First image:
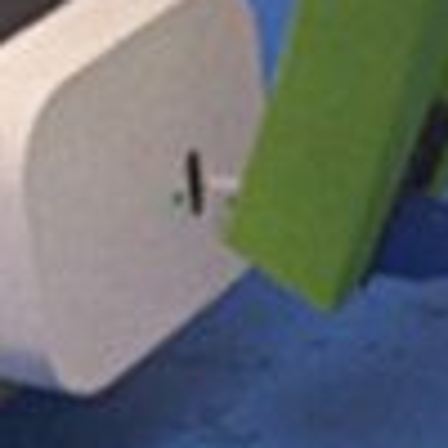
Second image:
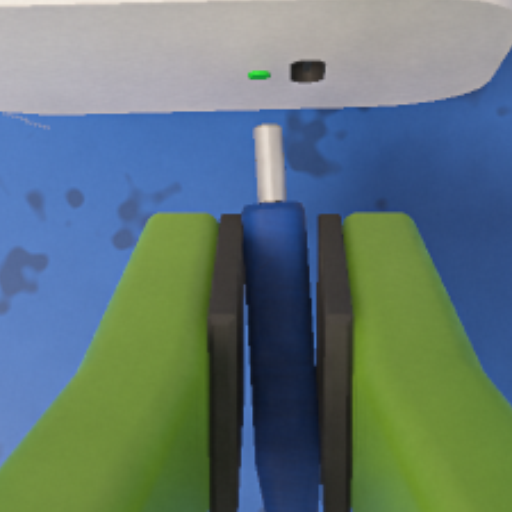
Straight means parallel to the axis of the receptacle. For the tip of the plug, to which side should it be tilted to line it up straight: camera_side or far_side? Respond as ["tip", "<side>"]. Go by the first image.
["tip", "far_side"]
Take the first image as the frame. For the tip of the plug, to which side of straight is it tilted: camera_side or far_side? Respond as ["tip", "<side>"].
["tip", "camera_side"]
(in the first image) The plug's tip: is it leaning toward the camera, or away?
toward
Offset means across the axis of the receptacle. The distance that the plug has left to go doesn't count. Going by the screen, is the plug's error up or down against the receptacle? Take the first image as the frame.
The error is down on the screen.
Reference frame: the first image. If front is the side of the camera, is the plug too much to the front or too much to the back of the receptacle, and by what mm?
Too much to the front, 3 mm.
